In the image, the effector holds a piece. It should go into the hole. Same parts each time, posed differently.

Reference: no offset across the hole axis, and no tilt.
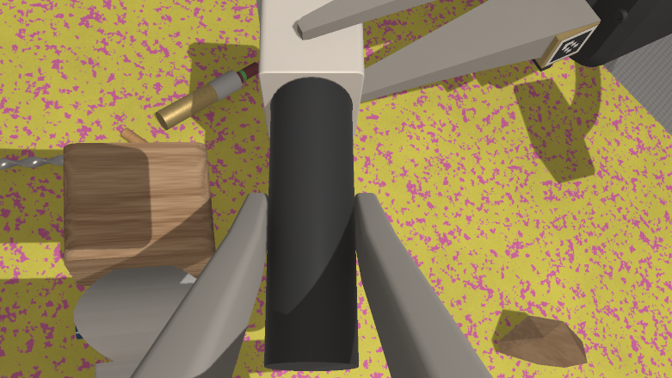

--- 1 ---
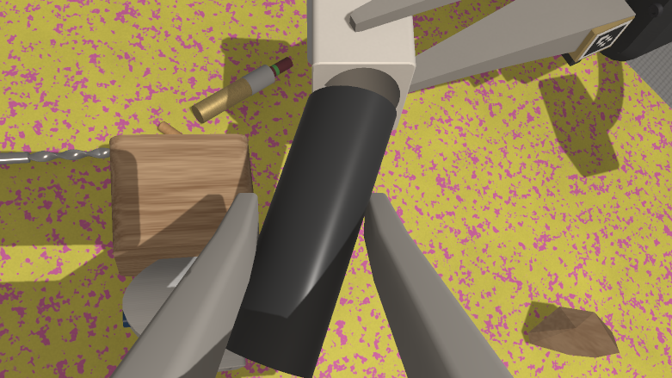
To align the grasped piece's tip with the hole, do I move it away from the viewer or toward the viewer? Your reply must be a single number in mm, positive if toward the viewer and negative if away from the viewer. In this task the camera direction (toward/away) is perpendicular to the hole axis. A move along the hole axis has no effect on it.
-6.2
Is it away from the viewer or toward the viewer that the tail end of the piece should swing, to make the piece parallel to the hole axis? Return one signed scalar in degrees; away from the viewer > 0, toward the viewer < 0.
-6.1
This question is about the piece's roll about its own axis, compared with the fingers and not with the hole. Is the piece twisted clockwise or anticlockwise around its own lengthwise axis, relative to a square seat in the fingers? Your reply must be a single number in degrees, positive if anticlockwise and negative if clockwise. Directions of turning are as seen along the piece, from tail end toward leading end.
-25.3
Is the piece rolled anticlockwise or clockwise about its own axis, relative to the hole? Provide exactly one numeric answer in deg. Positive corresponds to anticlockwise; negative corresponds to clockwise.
-26.5
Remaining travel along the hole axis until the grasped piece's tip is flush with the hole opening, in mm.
6.3 mm

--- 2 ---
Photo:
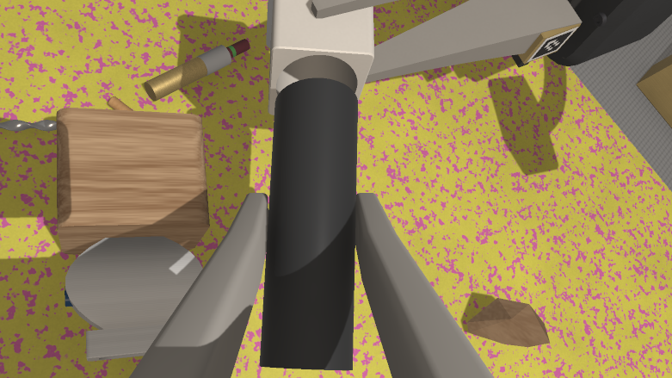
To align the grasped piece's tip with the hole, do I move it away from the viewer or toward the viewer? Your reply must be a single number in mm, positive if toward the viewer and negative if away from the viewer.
-4.1
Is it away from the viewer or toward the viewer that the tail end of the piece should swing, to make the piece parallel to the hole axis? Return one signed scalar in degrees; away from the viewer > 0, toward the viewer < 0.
-3.3
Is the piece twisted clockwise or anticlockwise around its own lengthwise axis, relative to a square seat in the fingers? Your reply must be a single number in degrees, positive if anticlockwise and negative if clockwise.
-5.6
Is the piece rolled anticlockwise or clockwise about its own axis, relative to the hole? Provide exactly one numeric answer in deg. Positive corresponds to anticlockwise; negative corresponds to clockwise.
0.2
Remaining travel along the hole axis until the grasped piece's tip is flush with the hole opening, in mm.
8.4 mm

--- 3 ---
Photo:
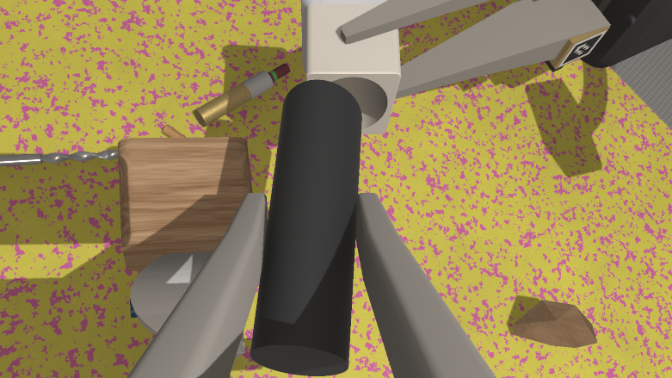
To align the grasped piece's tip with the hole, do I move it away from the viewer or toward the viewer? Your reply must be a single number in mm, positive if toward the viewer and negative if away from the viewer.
-10.3
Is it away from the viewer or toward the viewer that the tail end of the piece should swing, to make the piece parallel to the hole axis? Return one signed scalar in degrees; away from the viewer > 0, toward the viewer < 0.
7.7
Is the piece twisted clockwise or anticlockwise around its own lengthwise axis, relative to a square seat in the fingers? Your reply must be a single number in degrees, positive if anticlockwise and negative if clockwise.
6.3
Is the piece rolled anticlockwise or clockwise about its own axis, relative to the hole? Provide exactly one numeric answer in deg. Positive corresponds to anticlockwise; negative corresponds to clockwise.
6.6
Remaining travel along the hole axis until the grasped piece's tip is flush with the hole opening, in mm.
9.3 mm

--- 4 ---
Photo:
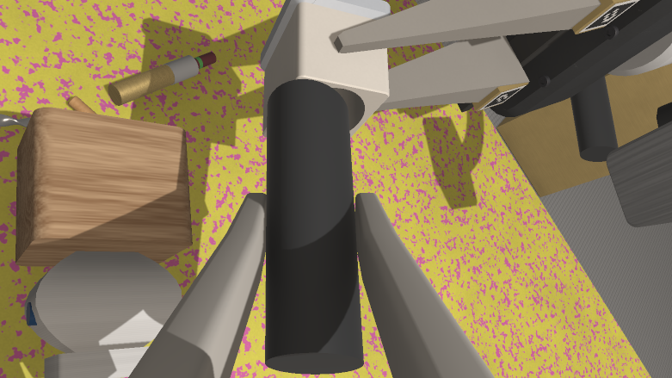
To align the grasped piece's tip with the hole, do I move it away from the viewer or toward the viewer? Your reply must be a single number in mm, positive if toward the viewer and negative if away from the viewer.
-4.5
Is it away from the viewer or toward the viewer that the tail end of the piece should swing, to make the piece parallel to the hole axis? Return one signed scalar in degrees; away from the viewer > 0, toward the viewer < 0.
4.8
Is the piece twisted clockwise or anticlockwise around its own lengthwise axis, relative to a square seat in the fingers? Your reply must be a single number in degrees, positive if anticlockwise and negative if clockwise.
11.2
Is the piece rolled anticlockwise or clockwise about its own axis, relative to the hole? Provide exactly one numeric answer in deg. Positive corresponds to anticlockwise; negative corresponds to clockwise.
31.2
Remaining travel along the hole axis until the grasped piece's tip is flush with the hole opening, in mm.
1.5 mm

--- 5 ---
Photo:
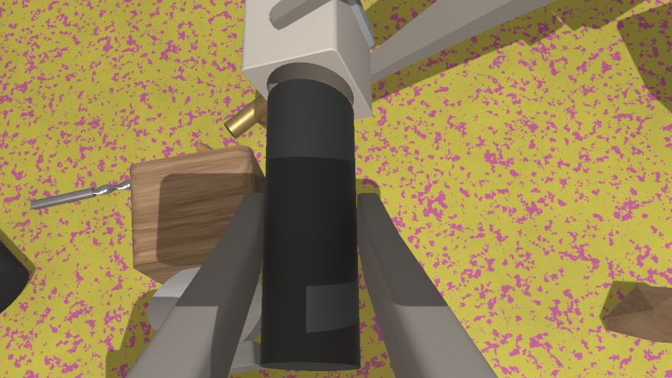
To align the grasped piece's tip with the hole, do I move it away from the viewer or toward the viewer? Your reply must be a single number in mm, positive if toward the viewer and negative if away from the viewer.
-0.1
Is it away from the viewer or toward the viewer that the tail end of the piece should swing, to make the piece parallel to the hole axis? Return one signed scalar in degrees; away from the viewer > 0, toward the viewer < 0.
0.0
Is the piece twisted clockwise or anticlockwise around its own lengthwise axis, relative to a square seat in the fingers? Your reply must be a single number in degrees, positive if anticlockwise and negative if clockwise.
20.8
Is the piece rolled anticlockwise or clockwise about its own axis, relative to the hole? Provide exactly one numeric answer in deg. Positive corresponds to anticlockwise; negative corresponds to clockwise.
0.0
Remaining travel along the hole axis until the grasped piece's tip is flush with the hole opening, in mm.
5.0 mm

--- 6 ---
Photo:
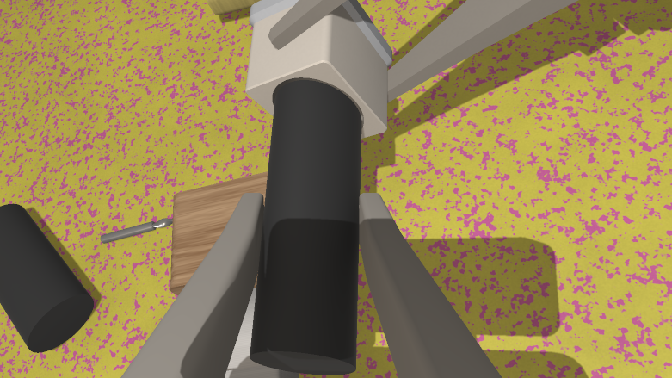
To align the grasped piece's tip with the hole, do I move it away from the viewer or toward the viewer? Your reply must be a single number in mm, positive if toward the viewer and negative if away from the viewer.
0.1
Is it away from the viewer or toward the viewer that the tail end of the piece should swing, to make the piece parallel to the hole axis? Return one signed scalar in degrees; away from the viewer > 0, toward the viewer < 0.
0.0
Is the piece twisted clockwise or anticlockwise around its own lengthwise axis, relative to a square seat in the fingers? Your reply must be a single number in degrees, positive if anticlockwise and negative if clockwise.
25.6
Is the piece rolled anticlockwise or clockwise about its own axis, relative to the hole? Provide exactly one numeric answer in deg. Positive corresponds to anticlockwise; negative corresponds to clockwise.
-6.8
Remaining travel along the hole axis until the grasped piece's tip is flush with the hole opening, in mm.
0.9 mm

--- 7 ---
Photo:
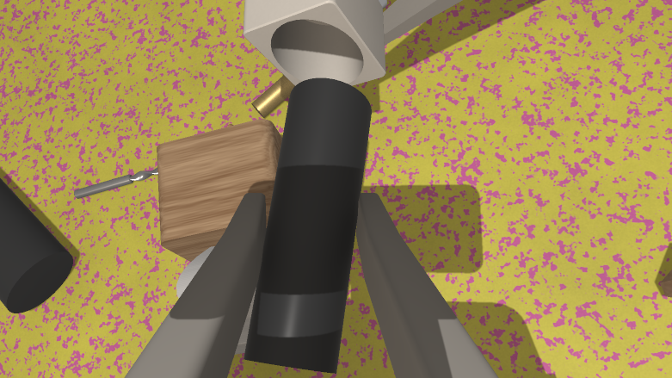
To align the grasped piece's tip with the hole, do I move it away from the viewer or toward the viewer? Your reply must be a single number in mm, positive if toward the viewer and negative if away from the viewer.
4.5
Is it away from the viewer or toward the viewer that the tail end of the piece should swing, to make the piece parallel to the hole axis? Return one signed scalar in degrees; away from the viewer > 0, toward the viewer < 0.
-4.1
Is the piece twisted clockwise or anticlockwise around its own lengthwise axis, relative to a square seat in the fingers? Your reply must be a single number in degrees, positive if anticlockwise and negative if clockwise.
6.7
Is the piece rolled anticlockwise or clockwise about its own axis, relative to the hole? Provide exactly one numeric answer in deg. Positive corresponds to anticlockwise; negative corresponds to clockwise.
-22.0
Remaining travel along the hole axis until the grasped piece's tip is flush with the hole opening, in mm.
14.1 mm
